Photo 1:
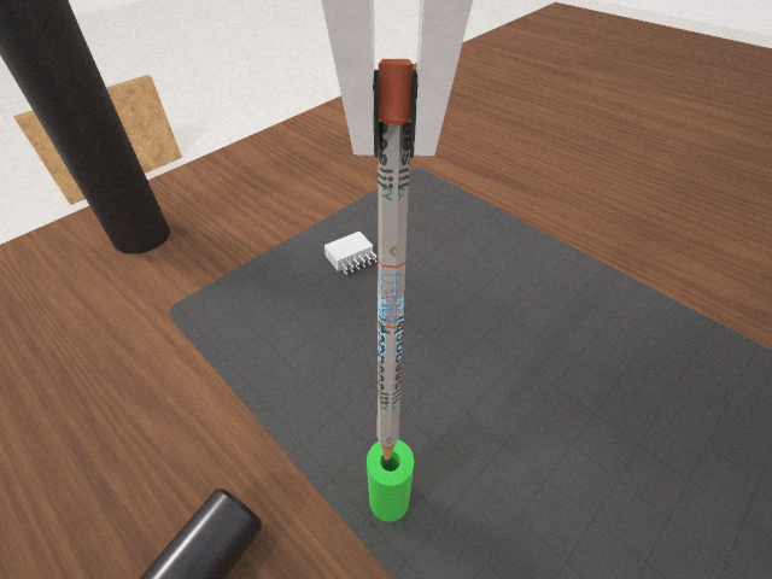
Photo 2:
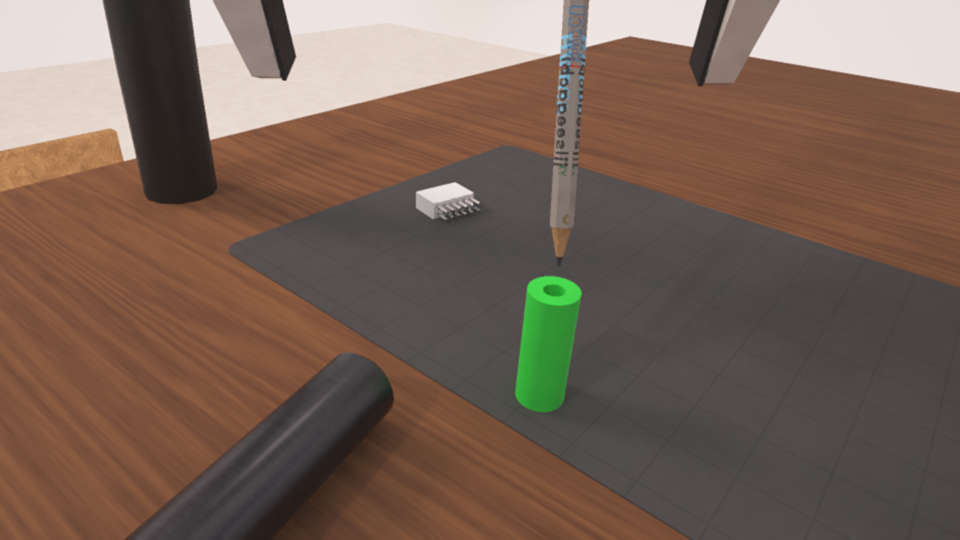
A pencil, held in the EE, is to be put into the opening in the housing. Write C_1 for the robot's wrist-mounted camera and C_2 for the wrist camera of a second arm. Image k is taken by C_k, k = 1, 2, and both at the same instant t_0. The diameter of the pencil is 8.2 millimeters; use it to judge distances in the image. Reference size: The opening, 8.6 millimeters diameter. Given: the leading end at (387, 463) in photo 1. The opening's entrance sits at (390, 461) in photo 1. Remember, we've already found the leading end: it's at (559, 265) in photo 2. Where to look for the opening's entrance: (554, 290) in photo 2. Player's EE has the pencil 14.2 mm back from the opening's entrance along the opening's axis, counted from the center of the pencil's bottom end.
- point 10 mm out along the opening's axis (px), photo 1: (390, 451)
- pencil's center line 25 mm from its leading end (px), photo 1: (388, 416)
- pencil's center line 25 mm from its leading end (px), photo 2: (563, 194)
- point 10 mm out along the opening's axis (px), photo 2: (557, 267)
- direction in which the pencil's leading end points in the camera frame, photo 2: [-0.04, 0.98, 0.22]
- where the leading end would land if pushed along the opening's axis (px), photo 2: (554, 299)
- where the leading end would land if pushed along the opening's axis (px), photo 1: (387, 476)
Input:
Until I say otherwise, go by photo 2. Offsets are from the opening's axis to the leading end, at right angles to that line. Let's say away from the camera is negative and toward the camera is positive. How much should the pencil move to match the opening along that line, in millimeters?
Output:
-7 mm
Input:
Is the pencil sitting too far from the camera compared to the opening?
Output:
No
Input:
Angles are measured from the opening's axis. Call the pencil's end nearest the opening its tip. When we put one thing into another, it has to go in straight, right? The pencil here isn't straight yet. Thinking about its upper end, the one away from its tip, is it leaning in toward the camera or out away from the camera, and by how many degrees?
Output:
Out away from the camera, 17 degrees.
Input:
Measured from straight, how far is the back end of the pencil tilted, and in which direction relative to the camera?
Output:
17°, away from the camera
